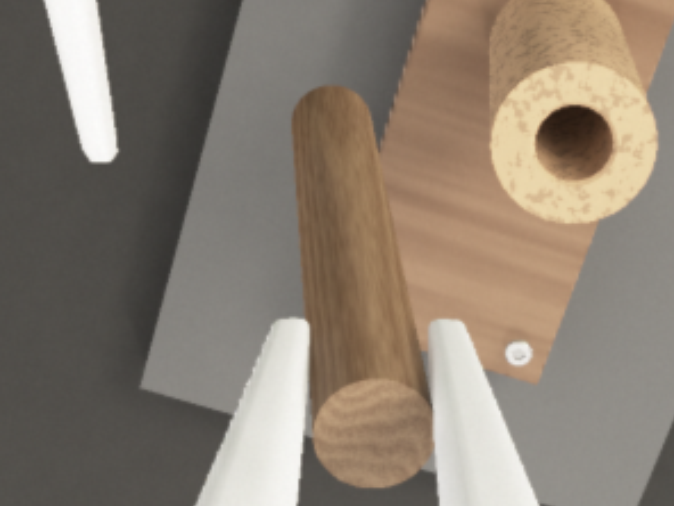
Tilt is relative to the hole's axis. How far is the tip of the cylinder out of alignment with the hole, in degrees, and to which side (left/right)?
7 degrees, left
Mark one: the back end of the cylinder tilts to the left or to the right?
right
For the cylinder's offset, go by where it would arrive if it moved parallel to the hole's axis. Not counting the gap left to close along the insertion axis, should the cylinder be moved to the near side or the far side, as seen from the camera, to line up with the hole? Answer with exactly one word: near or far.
far
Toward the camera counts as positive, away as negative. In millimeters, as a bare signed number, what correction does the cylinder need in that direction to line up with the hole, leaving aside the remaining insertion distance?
-2.3
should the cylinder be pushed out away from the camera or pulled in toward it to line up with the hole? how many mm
pushed out away from the camera, 2.3 mm
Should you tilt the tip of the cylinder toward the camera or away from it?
away
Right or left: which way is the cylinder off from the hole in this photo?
It's off to the left.
